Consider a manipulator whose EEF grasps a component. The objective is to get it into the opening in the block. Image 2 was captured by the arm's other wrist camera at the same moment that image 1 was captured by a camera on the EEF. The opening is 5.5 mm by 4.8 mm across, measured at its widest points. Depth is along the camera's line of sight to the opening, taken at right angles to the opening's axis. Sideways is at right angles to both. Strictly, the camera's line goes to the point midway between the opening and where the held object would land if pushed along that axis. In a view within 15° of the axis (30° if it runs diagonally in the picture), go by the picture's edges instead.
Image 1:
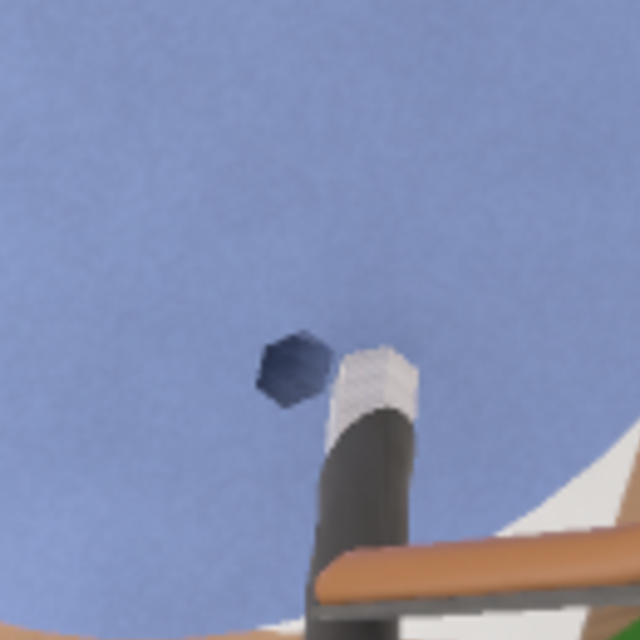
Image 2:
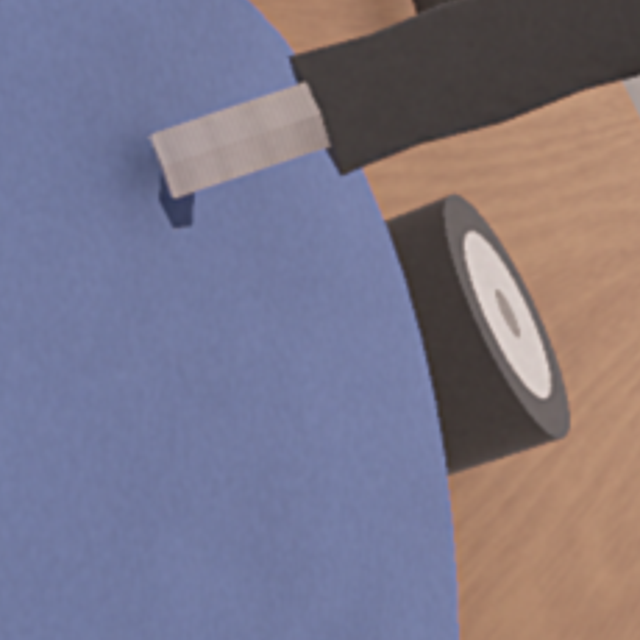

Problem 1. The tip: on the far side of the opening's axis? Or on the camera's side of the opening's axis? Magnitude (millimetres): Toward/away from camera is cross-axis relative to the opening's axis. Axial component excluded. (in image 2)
Camera's side, 4.3 mm

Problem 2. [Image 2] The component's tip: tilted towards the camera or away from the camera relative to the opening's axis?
Towards

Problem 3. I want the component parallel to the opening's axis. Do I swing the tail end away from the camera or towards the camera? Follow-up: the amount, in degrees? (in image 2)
Towards, 31°

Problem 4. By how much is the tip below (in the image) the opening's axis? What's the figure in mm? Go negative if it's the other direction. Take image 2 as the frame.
-2.0

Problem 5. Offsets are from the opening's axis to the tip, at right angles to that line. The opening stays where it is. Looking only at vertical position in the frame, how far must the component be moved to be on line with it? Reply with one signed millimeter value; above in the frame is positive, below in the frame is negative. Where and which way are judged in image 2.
-2.0 mm

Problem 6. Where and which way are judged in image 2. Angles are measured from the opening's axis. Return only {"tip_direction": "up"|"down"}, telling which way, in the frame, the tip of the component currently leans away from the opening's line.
{"tip_direction": "down"}
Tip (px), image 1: (375, 376)
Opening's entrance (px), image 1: (294, 369)
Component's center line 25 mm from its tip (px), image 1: (352, 605)
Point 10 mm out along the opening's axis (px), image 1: (367, 402)
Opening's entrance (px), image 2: (177, 194)
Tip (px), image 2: (160, 166)
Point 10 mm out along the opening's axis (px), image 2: (311, 177)
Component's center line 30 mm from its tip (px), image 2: (599, 20)
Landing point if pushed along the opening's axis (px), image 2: (142, 169)
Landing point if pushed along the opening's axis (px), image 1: (364, 372)
